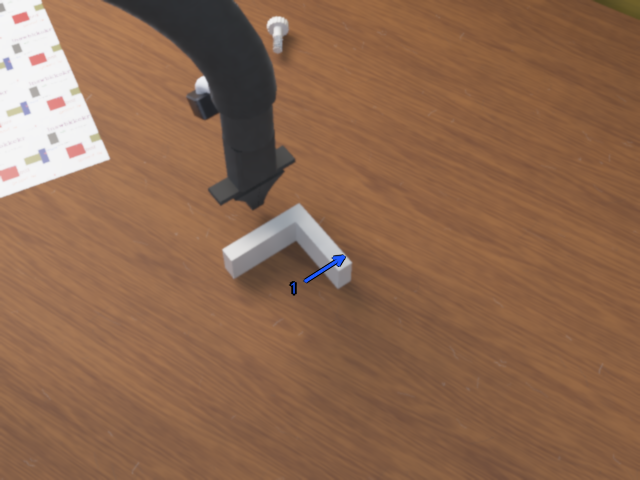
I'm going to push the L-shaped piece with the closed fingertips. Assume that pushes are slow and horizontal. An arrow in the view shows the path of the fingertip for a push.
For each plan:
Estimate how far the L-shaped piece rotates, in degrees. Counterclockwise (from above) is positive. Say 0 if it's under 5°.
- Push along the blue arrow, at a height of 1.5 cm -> 27
